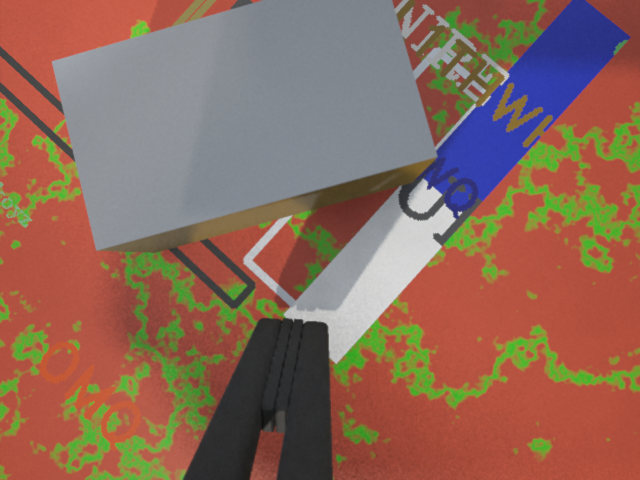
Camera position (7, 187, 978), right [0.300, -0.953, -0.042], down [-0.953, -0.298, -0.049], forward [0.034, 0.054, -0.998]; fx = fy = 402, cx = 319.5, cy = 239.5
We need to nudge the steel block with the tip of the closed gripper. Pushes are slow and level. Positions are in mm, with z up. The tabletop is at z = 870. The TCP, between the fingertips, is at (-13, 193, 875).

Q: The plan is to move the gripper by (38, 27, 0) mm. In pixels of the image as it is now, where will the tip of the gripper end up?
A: (238, 155)

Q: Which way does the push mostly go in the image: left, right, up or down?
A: up

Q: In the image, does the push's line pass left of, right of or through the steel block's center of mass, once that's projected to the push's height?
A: Left of it

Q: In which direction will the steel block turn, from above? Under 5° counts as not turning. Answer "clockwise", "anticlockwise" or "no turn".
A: clockwise
